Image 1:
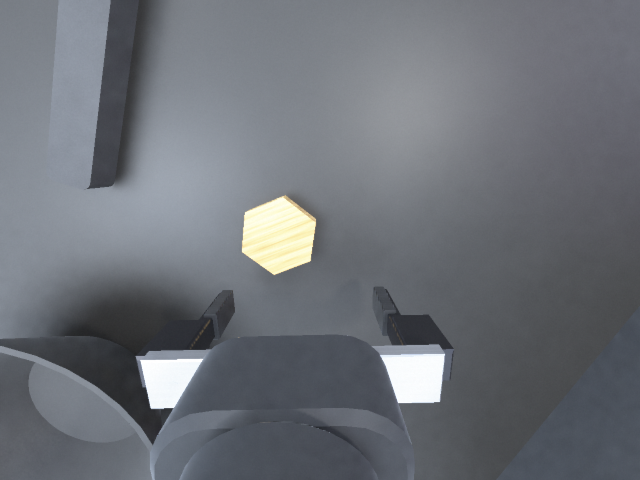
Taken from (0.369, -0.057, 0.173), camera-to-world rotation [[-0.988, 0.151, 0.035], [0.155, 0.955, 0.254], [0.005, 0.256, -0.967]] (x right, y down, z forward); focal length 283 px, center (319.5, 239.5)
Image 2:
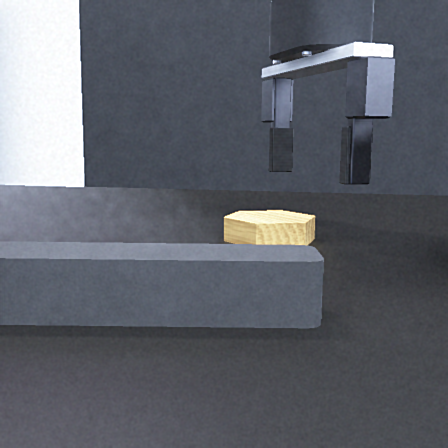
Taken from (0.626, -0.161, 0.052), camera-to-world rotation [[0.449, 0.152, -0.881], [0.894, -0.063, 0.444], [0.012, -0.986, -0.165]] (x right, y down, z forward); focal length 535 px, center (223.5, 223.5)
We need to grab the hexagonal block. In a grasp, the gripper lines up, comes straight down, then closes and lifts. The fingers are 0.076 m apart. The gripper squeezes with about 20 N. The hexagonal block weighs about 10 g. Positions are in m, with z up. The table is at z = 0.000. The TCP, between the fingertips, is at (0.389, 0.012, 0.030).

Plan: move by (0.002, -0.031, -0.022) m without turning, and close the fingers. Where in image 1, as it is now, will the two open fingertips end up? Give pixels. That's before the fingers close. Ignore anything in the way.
(230, 237) and (357, 234)

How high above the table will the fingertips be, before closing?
0.008 m

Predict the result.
It's held firmly, and lifts cleanly.

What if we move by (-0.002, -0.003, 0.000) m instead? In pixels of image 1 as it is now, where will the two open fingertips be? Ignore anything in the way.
(236, 295) and (375, 292)
